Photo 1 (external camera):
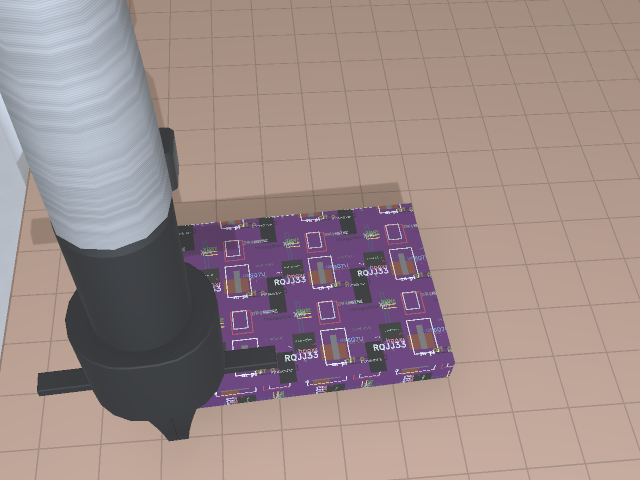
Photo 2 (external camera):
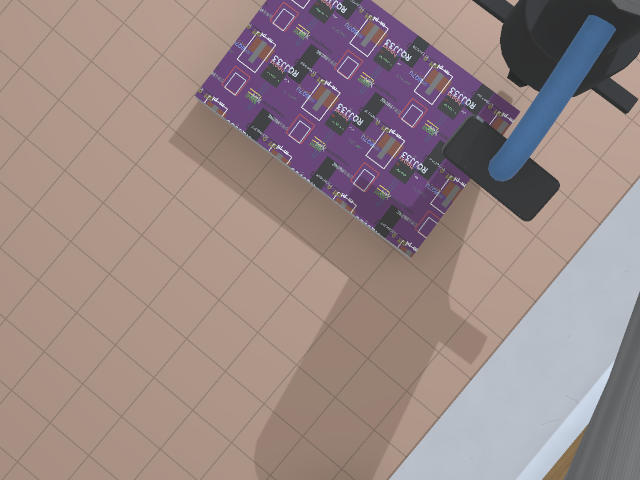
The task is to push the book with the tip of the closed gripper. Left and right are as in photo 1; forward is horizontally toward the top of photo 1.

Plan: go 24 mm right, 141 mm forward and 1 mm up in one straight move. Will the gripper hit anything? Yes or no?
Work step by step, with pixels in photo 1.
Path of the gripper's tip: (178, 436) to (235, 239)
Height above the table: 7 mm to 8 mm
After 18 mm, a finger hits the book at (172, 396).
Answer: Yes
